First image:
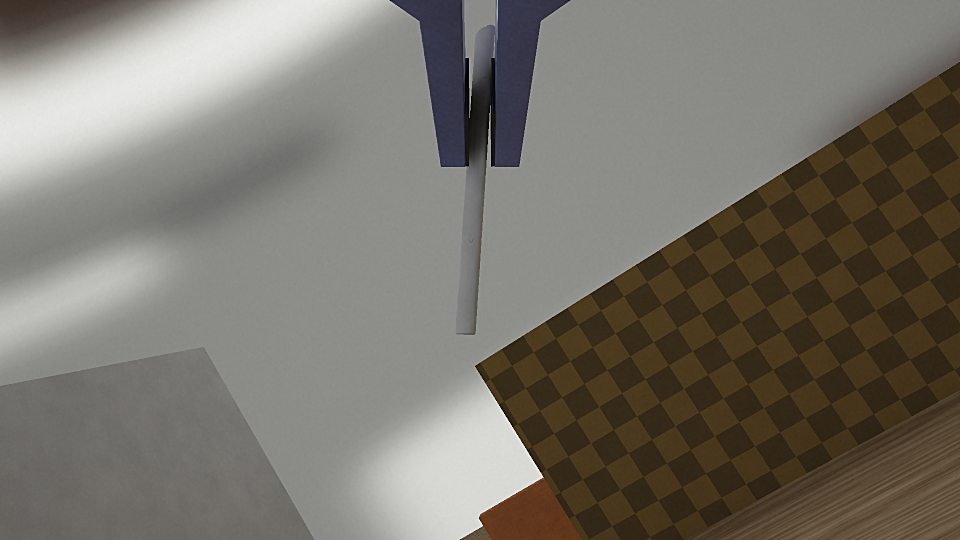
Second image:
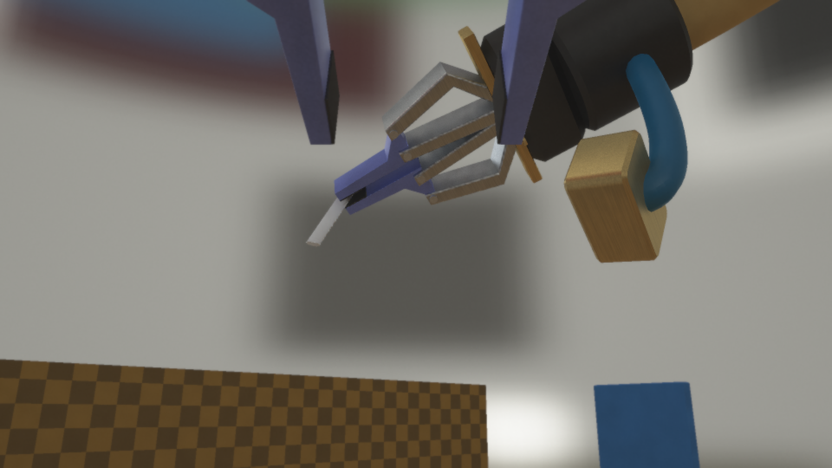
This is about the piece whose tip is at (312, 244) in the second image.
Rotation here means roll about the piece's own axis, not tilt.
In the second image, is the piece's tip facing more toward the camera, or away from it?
Toward

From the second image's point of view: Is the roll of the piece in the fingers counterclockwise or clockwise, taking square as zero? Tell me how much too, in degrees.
23° clockwise
